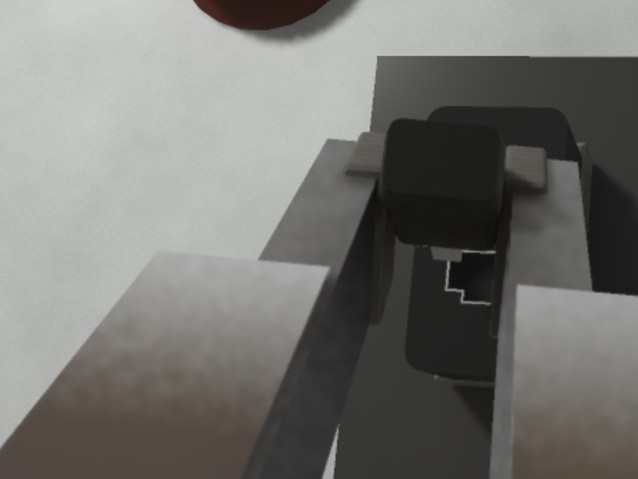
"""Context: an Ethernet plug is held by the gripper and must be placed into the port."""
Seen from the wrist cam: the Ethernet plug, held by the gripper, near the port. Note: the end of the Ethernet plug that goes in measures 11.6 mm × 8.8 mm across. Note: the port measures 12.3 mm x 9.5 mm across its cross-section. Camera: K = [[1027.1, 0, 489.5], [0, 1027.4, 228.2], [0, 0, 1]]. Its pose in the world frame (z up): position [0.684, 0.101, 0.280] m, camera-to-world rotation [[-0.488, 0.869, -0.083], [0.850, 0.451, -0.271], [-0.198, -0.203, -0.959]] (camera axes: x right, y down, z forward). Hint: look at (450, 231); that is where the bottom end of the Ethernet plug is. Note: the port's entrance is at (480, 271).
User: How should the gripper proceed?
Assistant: Tilt the Ethernet plug's rear end 12 degrees left, pivoting on its leading end. Shift the Ethernet plug 3 mm right and 5 mm down in the image. Then push it straight in.
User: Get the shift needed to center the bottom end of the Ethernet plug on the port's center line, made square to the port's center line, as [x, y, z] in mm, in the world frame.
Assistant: [3.3, 5.0, 0.0]
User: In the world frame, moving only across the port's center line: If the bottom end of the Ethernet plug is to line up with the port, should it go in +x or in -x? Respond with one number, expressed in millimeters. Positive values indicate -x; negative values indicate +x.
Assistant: -3
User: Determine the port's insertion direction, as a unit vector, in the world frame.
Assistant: [0.00, 0.00, -1.00]
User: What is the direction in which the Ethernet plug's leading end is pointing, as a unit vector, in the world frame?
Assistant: [0.08, -0.20, -0.98]
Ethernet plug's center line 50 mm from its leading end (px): (442, 163)
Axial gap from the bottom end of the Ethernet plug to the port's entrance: 14 mm
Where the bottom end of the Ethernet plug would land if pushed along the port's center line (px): (466, 245)
